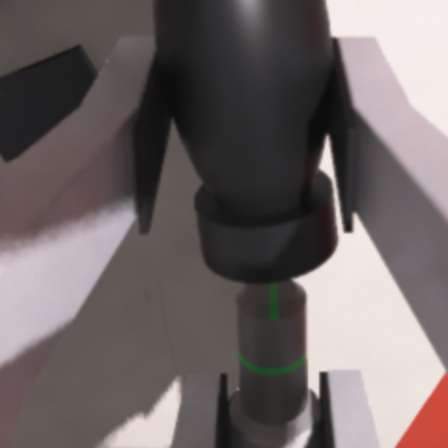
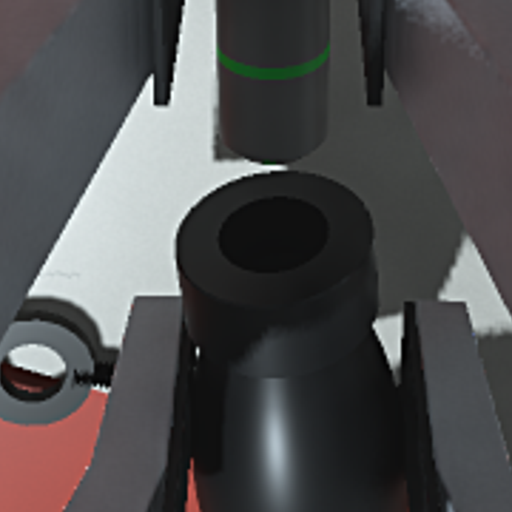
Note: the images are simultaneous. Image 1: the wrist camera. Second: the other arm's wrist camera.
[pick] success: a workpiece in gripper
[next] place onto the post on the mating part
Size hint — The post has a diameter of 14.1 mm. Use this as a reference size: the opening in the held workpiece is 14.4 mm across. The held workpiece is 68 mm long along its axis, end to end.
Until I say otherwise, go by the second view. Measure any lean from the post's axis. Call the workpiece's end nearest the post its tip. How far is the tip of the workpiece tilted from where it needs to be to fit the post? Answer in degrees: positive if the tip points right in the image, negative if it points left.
-5.3°
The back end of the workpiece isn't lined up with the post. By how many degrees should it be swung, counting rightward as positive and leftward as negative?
-5.3°
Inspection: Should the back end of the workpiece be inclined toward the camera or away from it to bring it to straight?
The back end should be inclined 2.5° toward the camera.
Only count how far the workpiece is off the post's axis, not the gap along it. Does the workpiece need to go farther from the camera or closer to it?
Farther from the camera, by 2.9 mm.
